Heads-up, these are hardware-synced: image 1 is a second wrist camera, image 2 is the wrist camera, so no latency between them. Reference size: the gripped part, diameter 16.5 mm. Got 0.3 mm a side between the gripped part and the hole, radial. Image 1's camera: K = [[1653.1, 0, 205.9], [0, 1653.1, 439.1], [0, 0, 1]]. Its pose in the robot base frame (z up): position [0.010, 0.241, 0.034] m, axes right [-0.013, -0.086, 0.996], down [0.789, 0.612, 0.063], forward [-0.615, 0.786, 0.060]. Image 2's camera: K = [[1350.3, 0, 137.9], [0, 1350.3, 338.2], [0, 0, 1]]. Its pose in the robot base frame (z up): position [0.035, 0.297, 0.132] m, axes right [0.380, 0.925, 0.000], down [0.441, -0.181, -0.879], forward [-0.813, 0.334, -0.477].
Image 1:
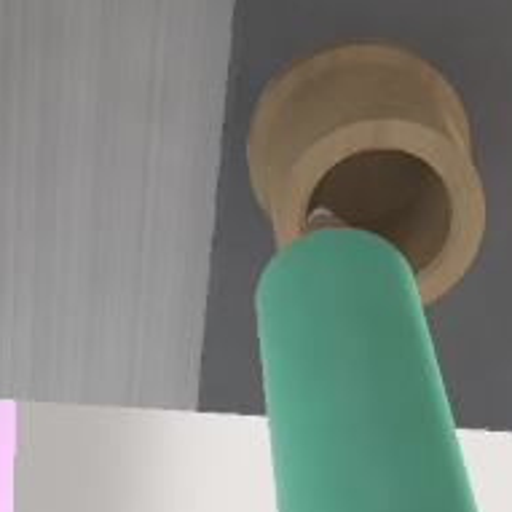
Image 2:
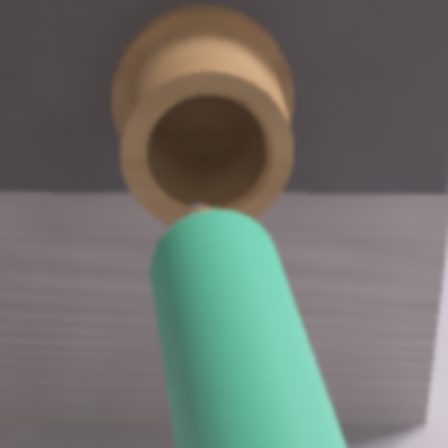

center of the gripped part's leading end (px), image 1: (319, 213)
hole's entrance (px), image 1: (379, 221)
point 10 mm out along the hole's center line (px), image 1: (390, 255)
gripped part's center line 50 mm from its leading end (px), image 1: (365, 458)
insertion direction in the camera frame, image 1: [-0.02, -0.49, 0.87]
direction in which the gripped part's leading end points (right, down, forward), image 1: [-0.02, -0.55, 0.84]
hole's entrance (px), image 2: (207, 154)
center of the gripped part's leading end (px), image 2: (198, 208)
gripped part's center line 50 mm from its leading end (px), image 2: (242, 383)
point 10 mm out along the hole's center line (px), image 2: (209, 181)
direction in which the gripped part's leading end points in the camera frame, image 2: [-0.06, -0.47, 0.88]
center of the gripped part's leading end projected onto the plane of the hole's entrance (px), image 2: (197, 202)
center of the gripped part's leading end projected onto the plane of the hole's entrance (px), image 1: (318, 207)

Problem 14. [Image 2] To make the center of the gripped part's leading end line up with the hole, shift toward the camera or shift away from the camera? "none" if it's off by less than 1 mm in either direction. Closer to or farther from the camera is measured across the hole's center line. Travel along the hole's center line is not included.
toward

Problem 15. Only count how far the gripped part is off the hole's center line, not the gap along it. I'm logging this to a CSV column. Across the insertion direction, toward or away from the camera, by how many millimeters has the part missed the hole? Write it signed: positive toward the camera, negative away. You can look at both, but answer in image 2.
-7

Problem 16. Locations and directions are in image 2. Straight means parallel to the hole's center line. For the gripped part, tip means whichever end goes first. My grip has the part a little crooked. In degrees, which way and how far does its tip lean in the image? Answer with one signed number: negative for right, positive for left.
4°

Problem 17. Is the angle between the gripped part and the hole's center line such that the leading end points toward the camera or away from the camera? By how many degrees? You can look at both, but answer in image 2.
0°

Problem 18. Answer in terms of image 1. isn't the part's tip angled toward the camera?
yes

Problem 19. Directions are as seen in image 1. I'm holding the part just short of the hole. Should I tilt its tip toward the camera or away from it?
Away from the camera.
